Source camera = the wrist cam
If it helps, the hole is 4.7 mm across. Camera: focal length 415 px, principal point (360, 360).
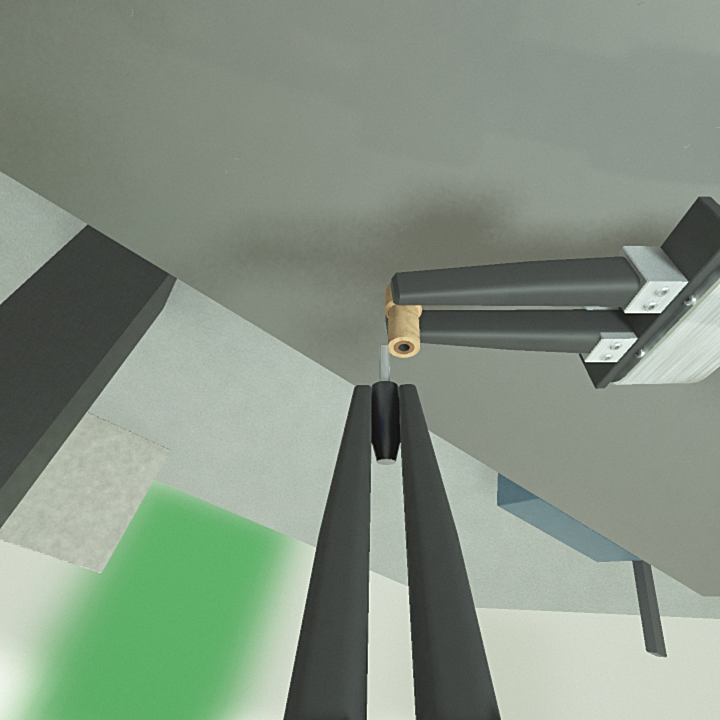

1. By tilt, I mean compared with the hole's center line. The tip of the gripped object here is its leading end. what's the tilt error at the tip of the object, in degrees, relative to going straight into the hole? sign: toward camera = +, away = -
+8°
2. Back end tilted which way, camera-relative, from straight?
Away from the camera.
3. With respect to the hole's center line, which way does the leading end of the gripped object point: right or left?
Left
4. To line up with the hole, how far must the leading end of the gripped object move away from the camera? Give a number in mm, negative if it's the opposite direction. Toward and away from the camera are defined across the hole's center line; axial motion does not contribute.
1.1
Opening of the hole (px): (403, 347)
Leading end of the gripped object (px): (384, 346)
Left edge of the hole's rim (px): (398, 347)
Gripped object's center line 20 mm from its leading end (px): (385, 391)
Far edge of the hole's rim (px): (403, 351)
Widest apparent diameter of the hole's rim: 12 px
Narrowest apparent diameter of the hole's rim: 8 px
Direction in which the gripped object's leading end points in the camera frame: [0.01, -0.86, 0.51]
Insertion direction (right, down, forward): [0.05, -0.78, 0.62]
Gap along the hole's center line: 0.3 mm
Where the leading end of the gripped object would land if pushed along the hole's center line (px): (384, 345)
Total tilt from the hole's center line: 8°
